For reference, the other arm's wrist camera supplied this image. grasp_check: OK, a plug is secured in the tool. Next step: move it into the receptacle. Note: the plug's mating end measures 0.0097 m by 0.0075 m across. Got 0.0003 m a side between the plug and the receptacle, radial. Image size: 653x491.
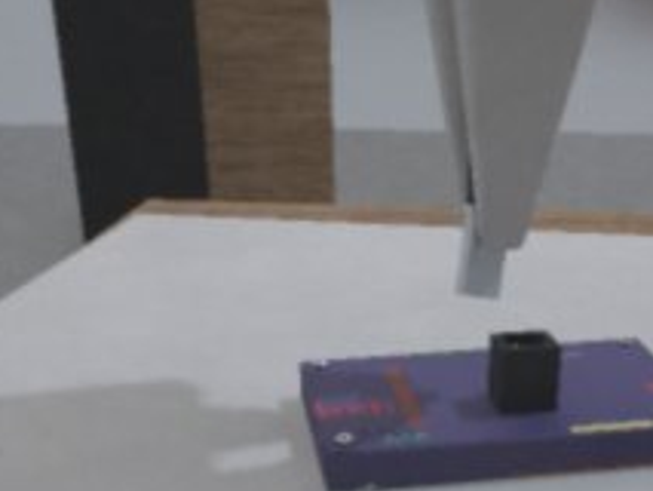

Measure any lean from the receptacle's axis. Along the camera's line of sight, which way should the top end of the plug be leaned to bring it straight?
Toward the camera

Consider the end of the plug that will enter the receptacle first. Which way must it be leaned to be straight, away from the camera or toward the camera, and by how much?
Away from the camera, 15°

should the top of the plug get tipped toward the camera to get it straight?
yes

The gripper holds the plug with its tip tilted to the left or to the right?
The tip is tilted to the left.

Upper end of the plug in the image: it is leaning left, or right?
right

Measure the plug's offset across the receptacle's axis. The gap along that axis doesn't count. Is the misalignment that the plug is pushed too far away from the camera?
Yes

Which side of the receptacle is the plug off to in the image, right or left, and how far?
Left, 12.6 mm
